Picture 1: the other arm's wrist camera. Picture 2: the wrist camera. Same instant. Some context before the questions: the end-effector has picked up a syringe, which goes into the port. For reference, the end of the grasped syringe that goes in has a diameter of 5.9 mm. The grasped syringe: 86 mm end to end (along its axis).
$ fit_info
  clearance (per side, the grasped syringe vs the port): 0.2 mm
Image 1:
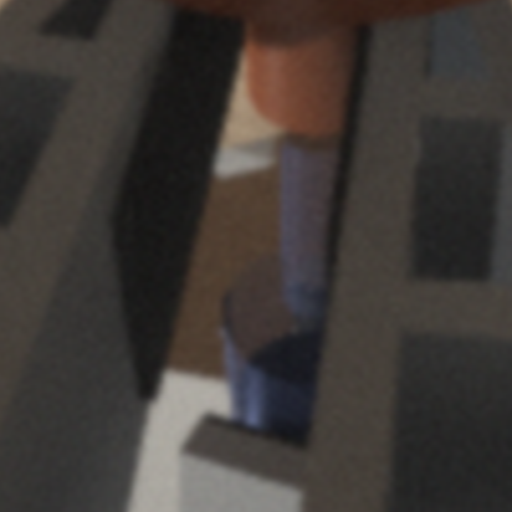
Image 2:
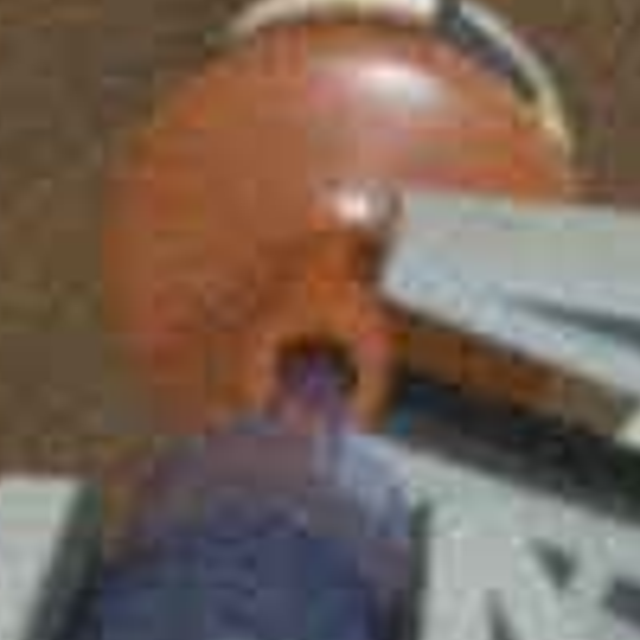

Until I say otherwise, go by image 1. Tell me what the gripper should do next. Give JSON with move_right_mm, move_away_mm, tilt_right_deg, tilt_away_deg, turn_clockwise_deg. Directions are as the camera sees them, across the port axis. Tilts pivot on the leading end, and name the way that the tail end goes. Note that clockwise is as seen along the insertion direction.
{"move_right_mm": 0.0, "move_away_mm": 0.0, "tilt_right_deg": 0, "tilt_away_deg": 0, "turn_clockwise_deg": 0}
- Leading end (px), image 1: [315, 130]
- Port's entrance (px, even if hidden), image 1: [315, 87]
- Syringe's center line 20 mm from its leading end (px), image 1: [316, 297]
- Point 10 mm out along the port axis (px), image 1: [315, 181]
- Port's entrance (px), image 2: [315, 373]
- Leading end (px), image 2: [309, 396]
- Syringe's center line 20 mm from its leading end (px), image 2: [277, 522]
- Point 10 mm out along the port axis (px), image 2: [301, 427]
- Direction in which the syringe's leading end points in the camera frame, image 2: [-0.01, -0.22, 0.98]
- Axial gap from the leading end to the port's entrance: 4 mm
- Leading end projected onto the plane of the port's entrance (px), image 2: [315, 373]
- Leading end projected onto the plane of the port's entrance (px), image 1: [315, 87]
